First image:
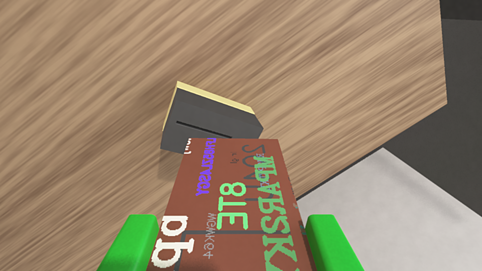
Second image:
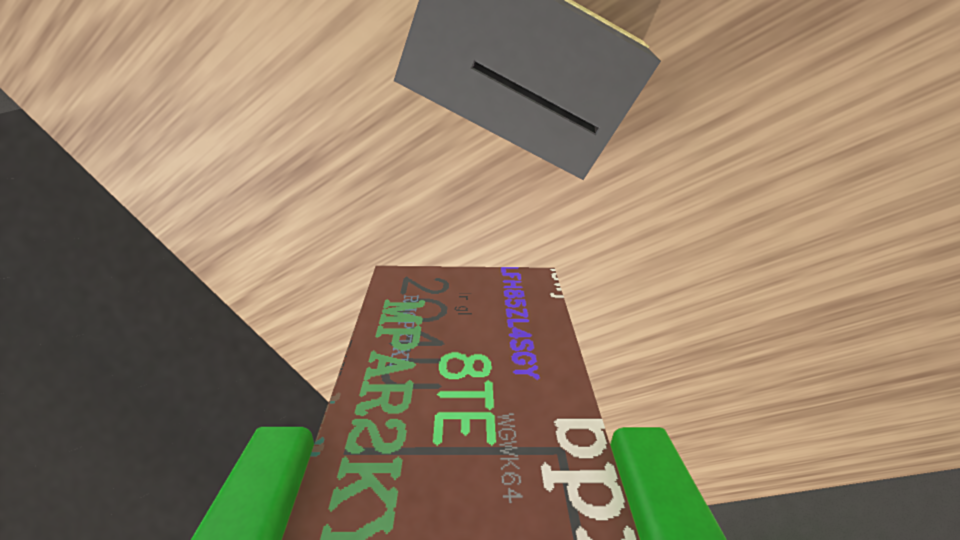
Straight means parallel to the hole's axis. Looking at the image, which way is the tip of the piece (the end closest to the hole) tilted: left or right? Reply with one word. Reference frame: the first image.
right
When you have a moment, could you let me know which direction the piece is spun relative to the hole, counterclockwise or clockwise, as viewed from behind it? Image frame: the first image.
Counterclockwise
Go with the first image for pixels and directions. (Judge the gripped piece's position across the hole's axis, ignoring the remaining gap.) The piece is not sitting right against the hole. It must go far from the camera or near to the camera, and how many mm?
Far from the camera, by 30.1 mm.
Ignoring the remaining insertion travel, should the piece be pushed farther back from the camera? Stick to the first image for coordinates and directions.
Yes.
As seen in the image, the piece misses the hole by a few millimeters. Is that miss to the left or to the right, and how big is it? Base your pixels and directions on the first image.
To the right, 18.9 mm
